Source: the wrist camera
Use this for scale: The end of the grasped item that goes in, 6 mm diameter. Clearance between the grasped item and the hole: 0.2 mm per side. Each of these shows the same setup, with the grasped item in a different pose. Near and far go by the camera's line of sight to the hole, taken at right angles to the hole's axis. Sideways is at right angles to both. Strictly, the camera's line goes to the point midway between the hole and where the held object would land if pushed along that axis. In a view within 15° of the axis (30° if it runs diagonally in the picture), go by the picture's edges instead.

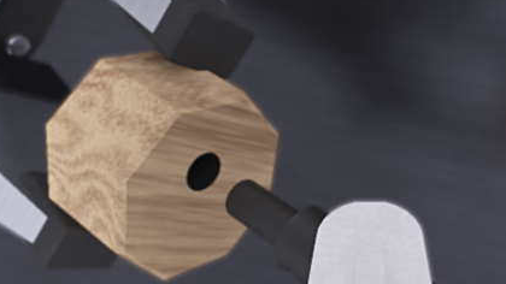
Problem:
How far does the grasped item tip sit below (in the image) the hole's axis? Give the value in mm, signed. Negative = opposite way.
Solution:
0.0

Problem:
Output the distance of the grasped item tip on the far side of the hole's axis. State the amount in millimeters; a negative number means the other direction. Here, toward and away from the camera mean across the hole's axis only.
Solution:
0.0

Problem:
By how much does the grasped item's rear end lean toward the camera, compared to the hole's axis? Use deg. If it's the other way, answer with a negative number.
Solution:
0
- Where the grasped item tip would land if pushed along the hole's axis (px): (203, 172)

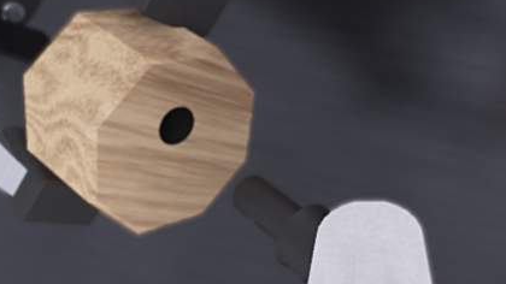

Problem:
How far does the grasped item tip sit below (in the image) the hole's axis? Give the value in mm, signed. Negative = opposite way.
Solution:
1.8

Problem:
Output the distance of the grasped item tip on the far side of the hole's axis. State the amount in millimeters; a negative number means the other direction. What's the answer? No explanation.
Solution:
2.9

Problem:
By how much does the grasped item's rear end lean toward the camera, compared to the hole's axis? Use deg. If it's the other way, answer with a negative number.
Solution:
1
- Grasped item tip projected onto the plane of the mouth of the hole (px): (181, 143)

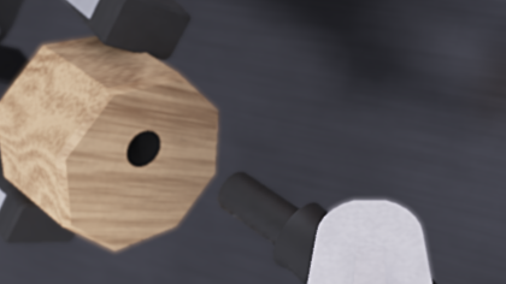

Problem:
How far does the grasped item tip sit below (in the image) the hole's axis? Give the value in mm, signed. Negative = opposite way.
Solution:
-2.6

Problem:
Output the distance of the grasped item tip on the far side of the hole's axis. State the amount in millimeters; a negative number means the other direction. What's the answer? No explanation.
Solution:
-4.3

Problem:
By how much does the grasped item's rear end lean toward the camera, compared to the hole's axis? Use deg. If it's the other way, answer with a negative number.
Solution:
-7
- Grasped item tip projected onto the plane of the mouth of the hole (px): (136, 123)

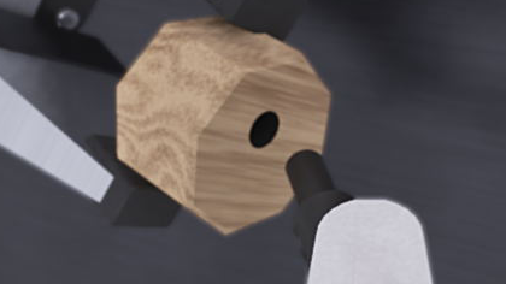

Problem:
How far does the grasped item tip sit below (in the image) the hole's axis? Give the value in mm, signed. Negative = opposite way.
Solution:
1.4

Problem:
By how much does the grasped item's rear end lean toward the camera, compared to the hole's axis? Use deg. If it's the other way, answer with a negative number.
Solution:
21
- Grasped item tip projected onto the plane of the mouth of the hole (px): (260, 137)

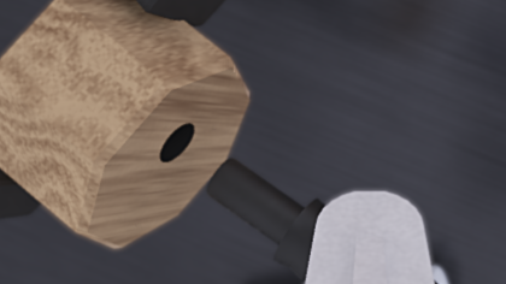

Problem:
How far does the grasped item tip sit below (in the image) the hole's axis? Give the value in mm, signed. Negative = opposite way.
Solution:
-0.2

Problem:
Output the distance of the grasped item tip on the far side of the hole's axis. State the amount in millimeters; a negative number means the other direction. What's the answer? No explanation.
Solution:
-0.1

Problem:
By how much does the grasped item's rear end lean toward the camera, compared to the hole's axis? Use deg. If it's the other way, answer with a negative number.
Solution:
-4
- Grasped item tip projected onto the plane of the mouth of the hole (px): (178, 141)

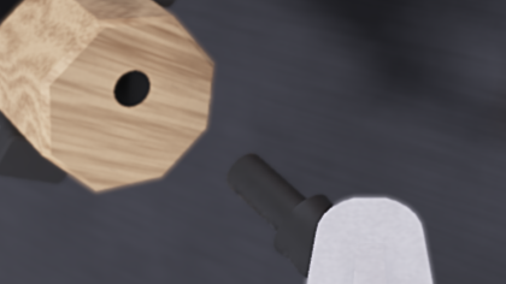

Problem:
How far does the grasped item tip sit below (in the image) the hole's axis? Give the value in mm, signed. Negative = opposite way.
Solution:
-1.5

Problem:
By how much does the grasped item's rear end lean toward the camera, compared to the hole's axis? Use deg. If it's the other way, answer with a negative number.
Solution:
-11
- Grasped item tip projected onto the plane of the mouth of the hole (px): (137, 81)

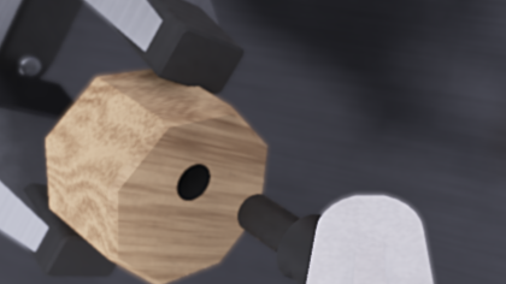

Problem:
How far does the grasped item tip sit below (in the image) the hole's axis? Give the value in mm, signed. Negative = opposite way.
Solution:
-1.5

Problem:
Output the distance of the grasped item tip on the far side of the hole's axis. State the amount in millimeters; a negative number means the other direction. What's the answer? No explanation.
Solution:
0.9

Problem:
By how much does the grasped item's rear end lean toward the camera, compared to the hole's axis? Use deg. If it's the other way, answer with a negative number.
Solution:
7
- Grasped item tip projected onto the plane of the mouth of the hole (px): (202, 177)
